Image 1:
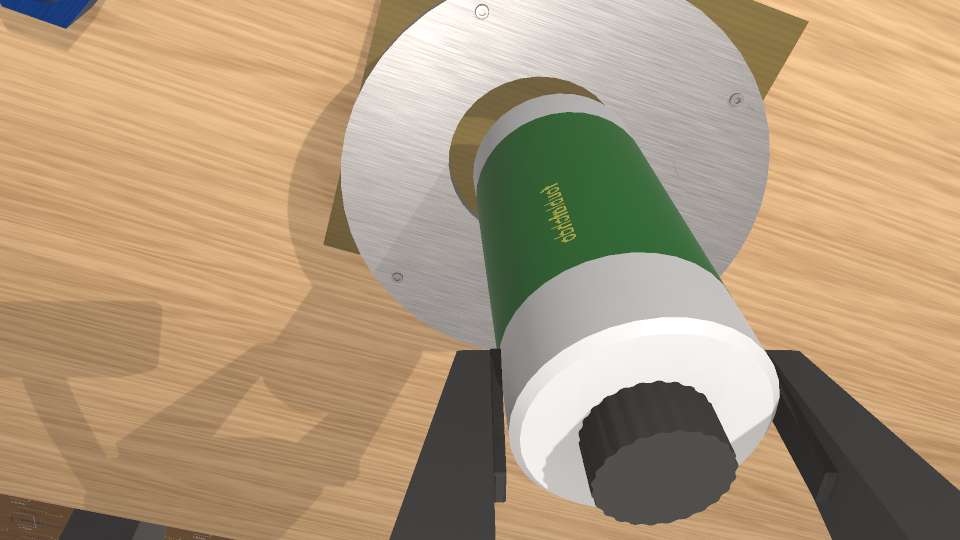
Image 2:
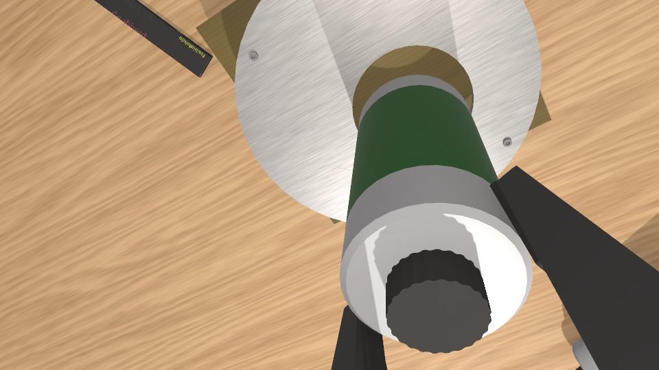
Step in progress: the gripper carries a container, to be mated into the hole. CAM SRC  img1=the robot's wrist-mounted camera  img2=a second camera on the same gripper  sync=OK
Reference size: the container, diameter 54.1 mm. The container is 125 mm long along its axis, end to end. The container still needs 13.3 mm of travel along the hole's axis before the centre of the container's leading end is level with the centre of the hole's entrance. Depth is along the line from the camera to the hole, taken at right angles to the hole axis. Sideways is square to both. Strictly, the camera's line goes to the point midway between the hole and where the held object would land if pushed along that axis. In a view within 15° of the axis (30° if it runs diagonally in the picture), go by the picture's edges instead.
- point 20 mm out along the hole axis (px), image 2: (417, 120)
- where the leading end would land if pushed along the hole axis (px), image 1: (550, 153)
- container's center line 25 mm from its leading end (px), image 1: (566, 207)
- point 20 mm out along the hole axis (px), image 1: (540, 188)
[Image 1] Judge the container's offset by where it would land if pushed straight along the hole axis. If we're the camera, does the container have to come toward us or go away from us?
away from us
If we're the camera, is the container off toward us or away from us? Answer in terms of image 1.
toward us
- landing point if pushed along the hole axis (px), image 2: (410, 117)
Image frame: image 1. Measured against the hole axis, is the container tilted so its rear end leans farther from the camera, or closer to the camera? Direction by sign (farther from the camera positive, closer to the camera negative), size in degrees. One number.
3
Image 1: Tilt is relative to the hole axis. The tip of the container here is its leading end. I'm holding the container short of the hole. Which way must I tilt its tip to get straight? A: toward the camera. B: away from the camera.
B
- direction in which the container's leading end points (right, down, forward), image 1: [-0.07, -0.57, 0.81]
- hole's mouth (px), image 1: (535, 162)
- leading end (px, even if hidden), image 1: (553, 169)
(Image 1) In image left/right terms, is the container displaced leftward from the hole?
No
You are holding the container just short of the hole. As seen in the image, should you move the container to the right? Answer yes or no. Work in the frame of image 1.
No
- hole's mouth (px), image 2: (412, 106)
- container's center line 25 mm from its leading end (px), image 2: (416, 149)
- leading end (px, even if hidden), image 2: (413, 127)
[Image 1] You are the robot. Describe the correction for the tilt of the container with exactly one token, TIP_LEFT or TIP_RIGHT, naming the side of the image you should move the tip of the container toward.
TIP_RIGHT
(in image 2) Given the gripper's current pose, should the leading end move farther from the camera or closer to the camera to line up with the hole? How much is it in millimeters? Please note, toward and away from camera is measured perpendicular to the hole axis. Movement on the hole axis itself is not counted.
5.4 mm closer
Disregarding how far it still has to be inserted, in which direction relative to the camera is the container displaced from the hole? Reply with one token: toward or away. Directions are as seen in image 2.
away
